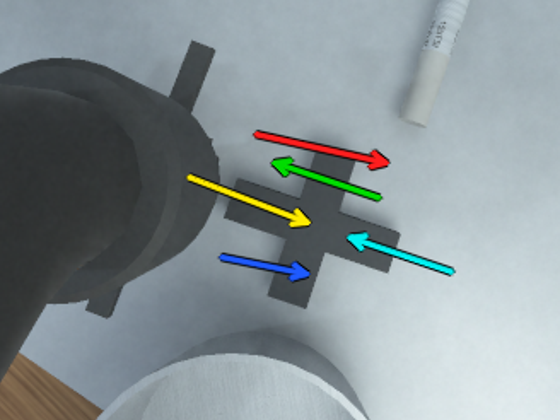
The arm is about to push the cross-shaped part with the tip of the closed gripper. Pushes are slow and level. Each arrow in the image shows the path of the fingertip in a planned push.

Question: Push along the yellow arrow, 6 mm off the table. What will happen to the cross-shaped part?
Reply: It slides along with almost no turn.
